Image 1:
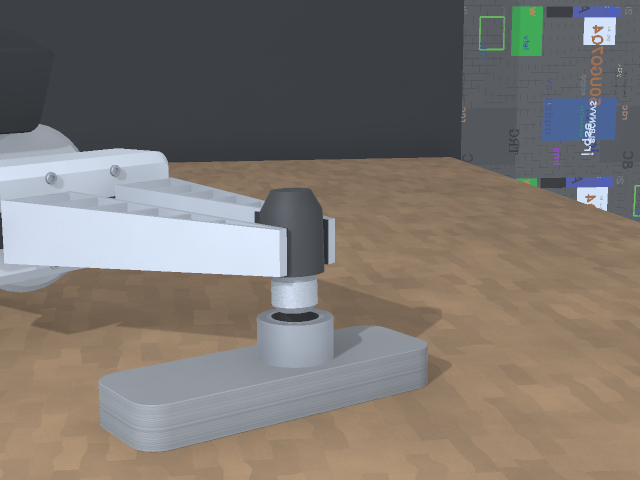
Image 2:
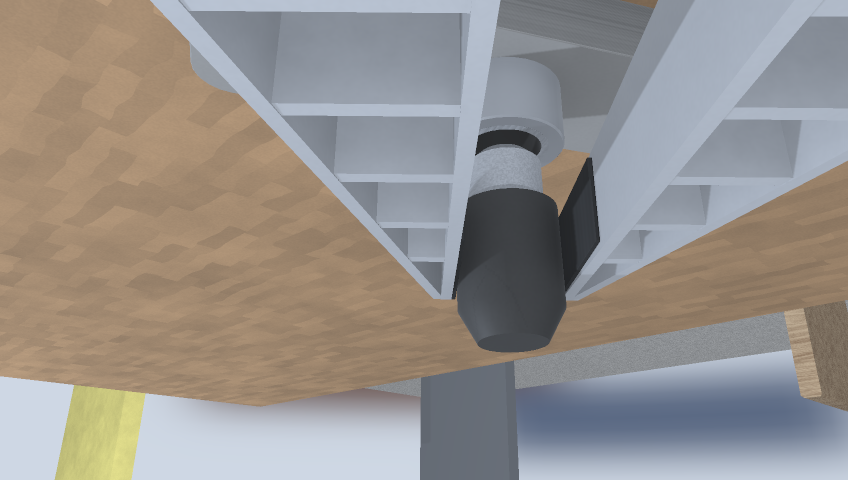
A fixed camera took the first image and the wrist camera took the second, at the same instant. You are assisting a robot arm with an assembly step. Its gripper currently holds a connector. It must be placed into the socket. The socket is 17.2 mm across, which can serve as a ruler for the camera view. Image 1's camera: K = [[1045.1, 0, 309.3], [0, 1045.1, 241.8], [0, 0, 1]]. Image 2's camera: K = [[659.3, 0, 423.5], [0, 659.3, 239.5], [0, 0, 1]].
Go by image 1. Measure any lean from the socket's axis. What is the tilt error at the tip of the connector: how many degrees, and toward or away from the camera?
2° toward the camera

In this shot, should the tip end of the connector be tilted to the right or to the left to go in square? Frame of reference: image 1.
It should be tilted to the left.
